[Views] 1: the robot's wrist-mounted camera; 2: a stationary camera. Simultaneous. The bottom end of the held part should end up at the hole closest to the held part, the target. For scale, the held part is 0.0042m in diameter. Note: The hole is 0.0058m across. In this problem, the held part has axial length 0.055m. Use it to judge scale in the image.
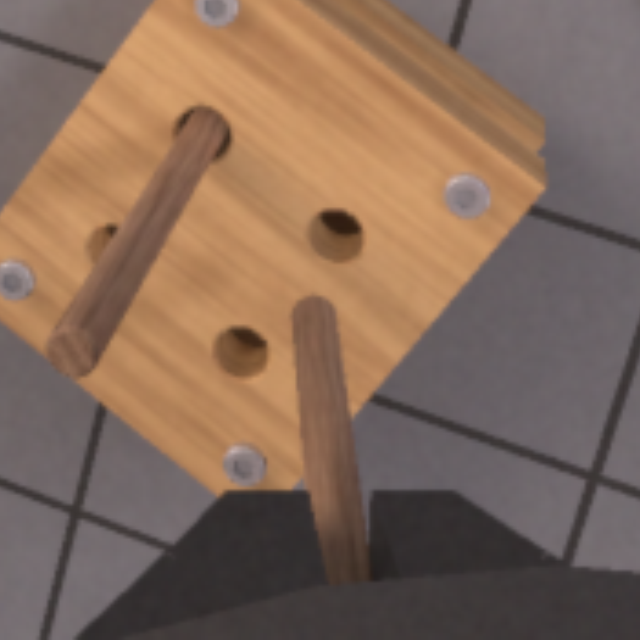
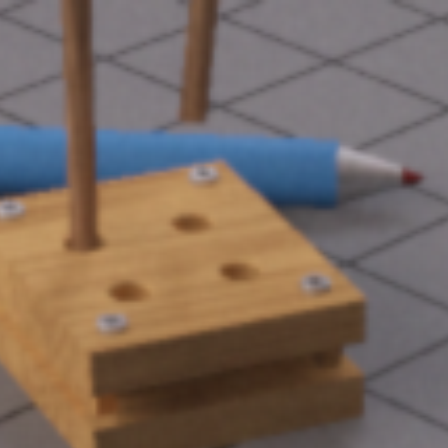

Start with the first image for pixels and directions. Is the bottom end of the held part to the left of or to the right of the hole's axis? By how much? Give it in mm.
Right, 0.2 mm
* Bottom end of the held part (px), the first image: (313, 314)
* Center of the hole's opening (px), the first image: (335, 237)
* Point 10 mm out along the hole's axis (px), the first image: (321, 284)
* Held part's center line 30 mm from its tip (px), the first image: (337, 531)
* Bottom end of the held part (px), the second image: (192, 121)
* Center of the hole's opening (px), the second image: (192, 222)
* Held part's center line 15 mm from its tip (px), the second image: (203, 15)
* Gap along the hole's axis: 15.6 mm
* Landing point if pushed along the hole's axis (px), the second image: (193, 222)
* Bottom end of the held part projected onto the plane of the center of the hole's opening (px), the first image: (337, 238)
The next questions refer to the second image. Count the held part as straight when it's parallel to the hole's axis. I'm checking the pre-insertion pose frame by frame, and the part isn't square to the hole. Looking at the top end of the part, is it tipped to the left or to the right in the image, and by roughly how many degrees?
To the right, about 7°
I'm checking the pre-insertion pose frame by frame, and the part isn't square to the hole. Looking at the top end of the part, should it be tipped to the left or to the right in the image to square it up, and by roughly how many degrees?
To the left, about 7°
